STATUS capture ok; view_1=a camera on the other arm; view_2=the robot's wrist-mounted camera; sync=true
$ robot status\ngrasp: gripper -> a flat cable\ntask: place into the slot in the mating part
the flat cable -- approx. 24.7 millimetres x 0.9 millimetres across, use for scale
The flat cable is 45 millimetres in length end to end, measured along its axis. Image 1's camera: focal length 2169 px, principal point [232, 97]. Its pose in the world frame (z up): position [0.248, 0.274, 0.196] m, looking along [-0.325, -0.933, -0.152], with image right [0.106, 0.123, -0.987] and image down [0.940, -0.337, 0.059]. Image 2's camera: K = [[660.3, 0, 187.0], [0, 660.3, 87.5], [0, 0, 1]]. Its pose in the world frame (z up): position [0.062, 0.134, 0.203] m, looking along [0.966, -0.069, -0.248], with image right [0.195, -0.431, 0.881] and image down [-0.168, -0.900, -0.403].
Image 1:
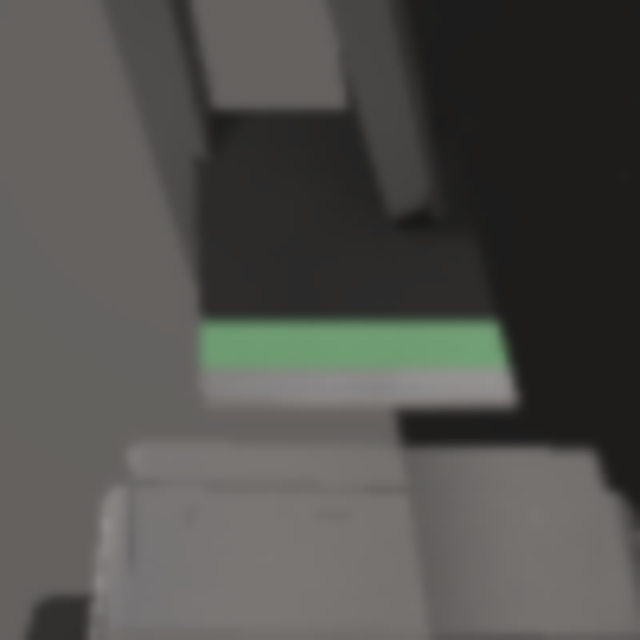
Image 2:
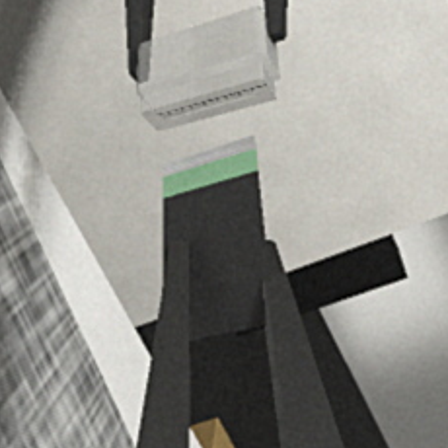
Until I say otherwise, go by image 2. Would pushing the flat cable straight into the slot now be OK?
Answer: No. Swing the flat cable's tail end 5 degrees farther from the camera, pivoting on its tip. Then slide it straight in.
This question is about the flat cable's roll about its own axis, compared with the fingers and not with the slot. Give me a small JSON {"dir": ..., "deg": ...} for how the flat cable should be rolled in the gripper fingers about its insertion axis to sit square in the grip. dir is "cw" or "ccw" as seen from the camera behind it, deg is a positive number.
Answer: {"dir": "cw", "deg": 27}
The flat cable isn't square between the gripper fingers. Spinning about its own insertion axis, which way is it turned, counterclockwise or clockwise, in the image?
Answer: counterclockwise
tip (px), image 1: [359, 401]
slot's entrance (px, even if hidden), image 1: [363, 502]
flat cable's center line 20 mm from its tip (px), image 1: [339, 258]
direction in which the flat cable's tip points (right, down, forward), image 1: [0.04, 0.50, -0.86]
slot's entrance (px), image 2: [207, 106]
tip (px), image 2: [207, 150]
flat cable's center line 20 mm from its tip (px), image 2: [211, 223]
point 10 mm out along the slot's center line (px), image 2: [208, 139]
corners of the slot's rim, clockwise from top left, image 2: [162, 116], [252, 91], [254, 95], [165, 119]
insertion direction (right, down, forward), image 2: [0.00, -0.81, 0.59]
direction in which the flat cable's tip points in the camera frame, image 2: [-0.02, -0.75, 0.66]
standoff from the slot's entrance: 13.1 mm
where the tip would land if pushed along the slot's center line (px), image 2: [206, 106]
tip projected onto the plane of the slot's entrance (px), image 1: [365, 502]
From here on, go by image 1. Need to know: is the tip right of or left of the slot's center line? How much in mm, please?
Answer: 0.2 mm right
